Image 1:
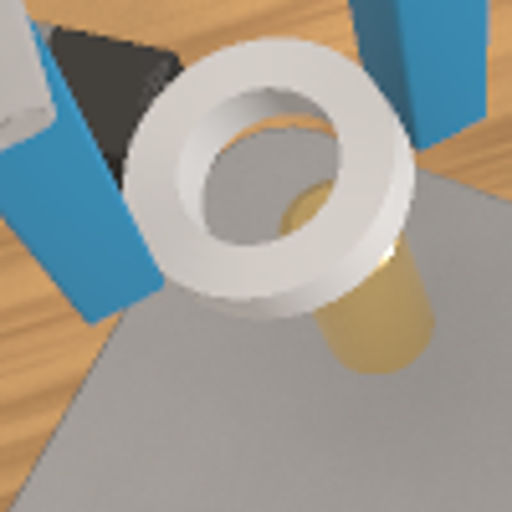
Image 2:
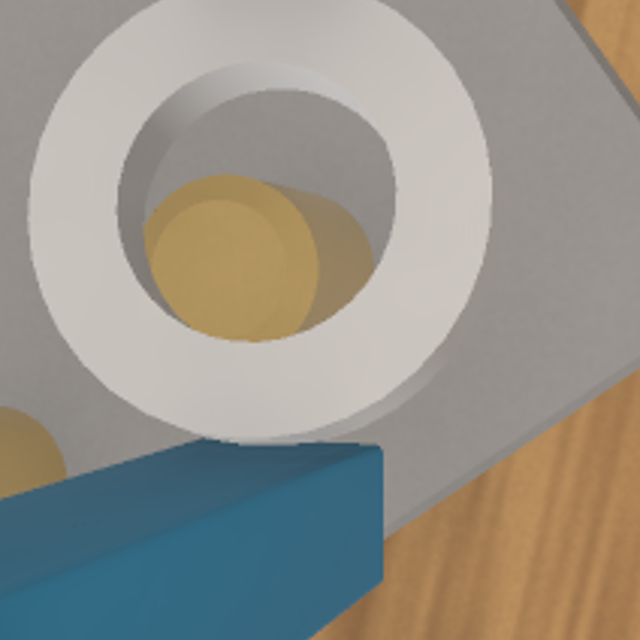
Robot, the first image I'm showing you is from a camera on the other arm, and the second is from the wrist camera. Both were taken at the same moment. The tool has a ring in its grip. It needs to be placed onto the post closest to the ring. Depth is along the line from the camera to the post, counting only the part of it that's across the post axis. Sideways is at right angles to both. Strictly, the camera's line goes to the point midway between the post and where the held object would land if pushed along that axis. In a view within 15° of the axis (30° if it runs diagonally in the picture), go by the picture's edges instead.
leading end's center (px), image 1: [281, 190]
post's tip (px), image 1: [335, 223]
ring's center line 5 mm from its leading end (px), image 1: [265, 172]
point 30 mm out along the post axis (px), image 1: [278, 92]
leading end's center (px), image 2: [274, 220]
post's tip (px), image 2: [218, 269]
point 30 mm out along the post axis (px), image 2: [93, 266]
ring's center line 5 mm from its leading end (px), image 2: [260, 206]
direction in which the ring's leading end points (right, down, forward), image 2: [0.19, 0.20, 0.96]
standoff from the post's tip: 3.9 mm
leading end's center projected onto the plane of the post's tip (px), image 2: [286, 222]
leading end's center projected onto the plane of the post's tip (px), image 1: [288, 206]
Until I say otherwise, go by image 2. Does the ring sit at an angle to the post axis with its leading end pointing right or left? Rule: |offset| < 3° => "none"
none
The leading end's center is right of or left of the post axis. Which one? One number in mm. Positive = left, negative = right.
-5.0
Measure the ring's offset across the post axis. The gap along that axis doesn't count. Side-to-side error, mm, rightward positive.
5.0 mm
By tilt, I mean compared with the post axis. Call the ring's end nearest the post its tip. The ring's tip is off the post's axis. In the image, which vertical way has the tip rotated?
Down
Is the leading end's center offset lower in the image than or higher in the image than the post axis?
higher
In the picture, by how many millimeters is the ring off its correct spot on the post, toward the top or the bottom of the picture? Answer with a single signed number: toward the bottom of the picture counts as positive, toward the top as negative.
-3.4 mm
